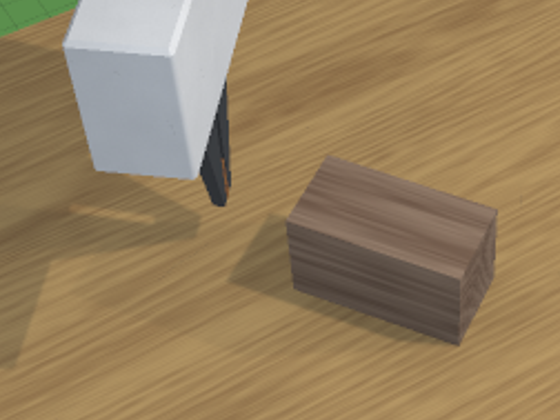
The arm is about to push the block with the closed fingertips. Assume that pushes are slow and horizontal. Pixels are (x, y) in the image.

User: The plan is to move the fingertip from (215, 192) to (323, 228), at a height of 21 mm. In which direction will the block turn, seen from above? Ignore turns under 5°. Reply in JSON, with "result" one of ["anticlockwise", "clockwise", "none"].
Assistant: {"result": "none"}
